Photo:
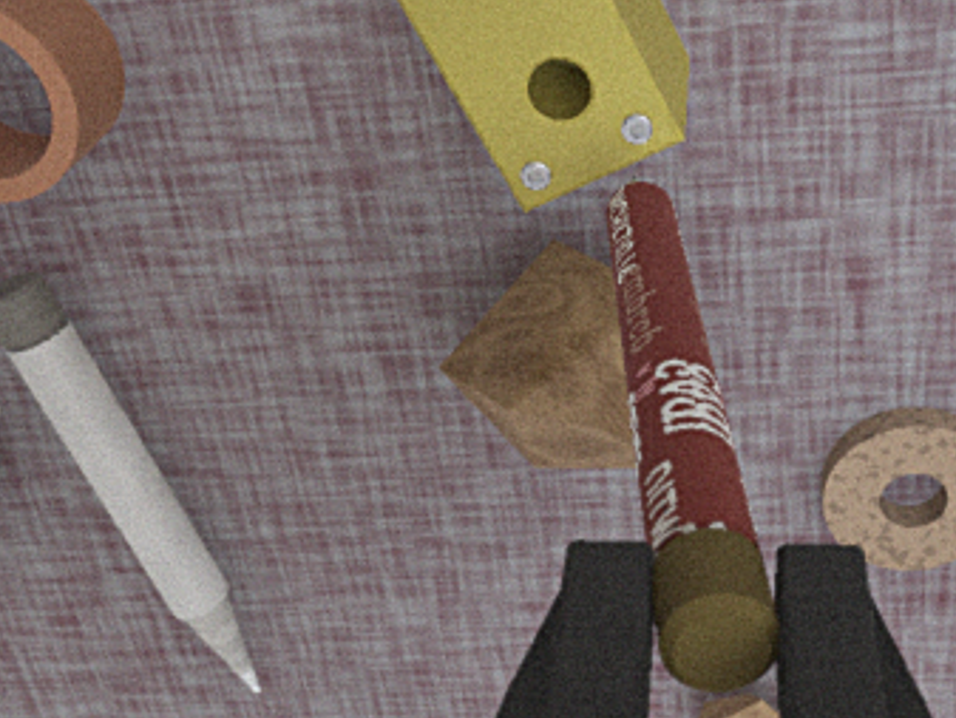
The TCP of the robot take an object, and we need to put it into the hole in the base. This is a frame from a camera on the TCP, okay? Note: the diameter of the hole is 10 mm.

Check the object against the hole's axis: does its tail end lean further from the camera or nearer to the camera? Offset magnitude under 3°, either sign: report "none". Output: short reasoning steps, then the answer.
Leading end at [634, 180]
50 mm back along its center line: [661, 327]
If it were straight, that would be at [609, 357]
The difference has a component of 37.5 px nearer to the camera
At about 7.47 px/mm, that's 37.5 / 7.47 = 5.0 mm
Its tail end leans asin(5.0 / 50) = 6° that way, so its leading end points further from the camera
=> nearer

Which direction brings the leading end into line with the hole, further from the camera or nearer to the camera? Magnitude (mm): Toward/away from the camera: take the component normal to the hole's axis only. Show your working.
Leading end at [634, 180], hole at [559, 91]
Gap along the axis ≈ 13.4 mm
Pushed straight in, it lands at [638, 145]
Its miss has a component of 35.4 px further from the camera
Scale that way ≈ 6.05 px/mm
Offset = 35.4 / 6.05 = 5.9 mm
=> nearer, 5.9 mm

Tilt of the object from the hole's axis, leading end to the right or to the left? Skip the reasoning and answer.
left

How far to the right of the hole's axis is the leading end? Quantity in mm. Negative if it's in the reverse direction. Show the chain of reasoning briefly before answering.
Leading end at [634, 180], hole at [559, 91]
Gap along the axis ≈ 13.4 mm
Pushed straight in, it lands at [638, 145]
Its miss has a component of 89.2 px to the right
Scale that way ≈ 6.45 px/mm
Offset = 89.2 / 6.45 = 13.8 mm
=> 13.8

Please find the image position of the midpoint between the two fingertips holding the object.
[714, 582]

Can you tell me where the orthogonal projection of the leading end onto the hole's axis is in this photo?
[549, 124]
